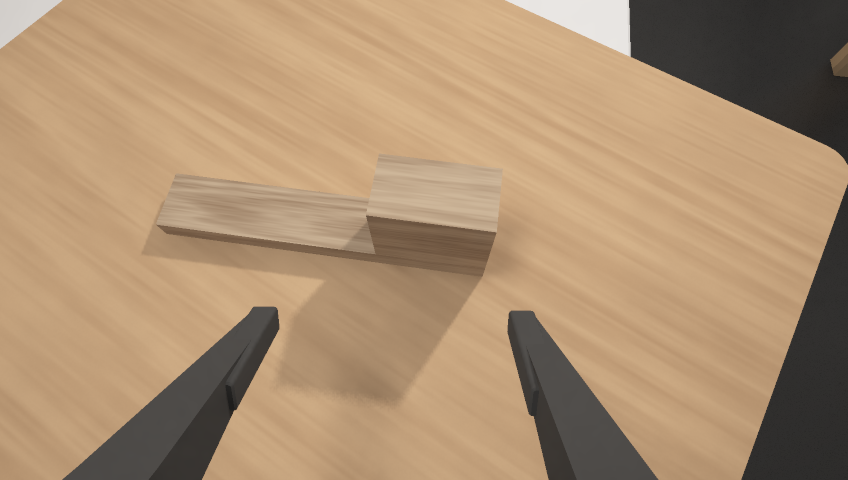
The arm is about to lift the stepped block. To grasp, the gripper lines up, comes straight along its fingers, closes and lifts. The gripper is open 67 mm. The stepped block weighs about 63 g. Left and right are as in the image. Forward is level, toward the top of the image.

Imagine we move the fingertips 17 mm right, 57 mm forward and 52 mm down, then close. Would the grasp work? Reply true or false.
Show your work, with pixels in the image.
Open fingertips: (366, 219) and (520, 221)
Their height above the table: 27 mm
Way in: clear.
The fingers overlap it by 24 mm from their tips.
Width at the pads: 51 mm
Once gripped, the pads press on it head-on.
Weight: about 63 g
Center of mass: (382, 219)
The pads can hold that.
Answer: true
